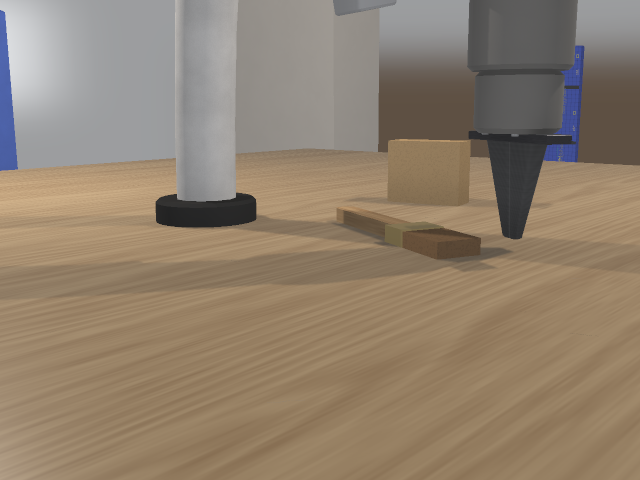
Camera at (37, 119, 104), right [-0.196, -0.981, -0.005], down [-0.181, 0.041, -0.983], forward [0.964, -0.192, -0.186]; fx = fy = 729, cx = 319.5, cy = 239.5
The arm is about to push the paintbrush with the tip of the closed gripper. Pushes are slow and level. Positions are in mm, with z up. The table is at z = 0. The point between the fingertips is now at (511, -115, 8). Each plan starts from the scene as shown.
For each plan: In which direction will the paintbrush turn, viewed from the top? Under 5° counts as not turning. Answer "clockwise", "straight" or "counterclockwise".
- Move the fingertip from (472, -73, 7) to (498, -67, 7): straight
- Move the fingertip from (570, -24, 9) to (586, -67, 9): clockwise
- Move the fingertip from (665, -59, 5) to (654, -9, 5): counterclockwise
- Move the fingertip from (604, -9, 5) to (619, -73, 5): clockwise
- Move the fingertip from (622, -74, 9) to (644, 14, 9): counterclockwise
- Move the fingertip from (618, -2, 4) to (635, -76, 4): clockwise
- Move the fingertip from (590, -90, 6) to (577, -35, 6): counterclockwise
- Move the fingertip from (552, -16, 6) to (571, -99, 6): counterclockwise
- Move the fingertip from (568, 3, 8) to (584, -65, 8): clockwise
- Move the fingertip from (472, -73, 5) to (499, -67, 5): straight
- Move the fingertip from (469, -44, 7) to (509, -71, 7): counterclockwise
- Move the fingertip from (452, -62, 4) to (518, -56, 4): straight
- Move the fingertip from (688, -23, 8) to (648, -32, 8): straight
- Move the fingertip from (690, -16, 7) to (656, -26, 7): straight
